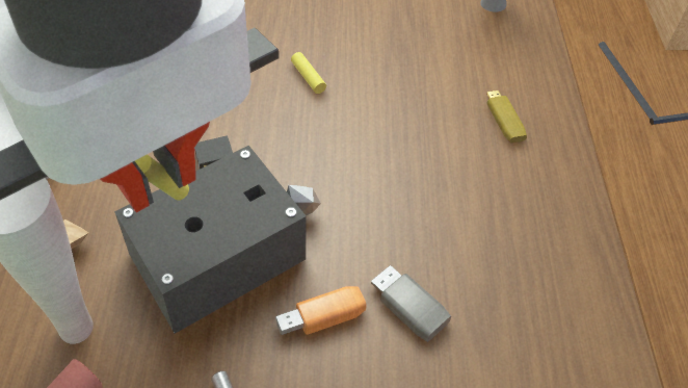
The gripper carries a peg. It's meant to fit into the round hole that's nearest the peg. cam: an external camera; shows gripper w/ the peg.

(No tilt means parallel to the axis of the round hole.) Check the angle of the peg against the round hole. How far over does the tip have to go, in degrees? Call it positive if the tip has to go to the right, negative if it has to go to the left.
-23°

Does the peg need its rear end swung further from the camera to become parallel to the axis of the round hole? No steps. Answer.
yes

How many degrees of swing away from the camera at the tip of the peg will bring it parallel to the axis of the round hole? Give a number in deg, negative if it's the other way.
-10

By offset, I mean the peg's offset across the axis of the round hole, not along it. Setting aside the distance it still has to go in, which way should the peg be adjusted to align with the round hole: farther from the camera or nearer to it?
Farther

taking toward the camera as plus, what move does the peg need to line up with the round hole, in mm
-4.7 mm

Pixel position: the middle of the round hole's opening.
(193, 224)

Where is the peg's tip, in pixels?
(180, 190)

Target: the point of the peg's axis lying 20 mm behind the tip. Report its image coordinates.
(158, 175)

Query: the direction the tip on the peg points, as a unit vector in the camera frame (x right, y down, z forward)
[0.41, 0.41, 0.81]

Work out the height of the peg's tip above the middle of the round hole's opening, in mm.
35.5 mm

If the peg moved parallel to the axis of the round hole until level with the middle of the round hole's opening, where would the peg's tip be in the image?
(189, 233)

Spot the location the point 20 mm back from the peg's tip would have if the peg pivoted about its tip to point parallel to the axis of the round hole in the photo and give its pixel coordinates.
(174, 163)
